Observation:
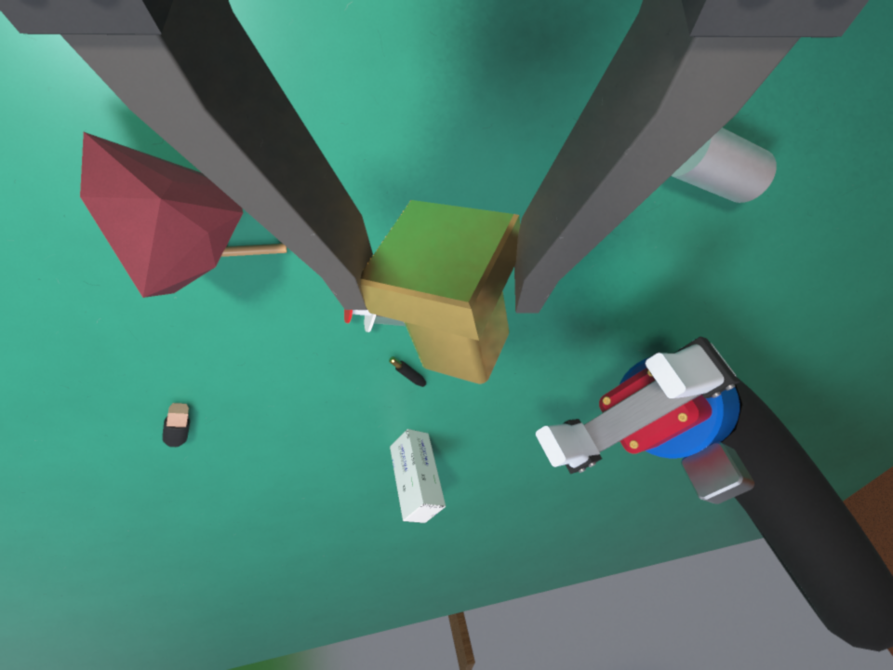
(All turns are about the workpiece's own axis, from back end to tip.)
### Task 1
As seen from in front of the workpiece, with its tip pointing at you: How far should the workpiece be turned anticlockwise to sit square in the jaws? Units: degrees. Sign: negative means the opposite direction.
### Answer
-22.7

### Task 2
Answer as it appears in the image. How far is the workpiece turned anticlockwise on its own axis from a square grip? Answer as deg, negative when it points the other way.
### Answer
-22.7
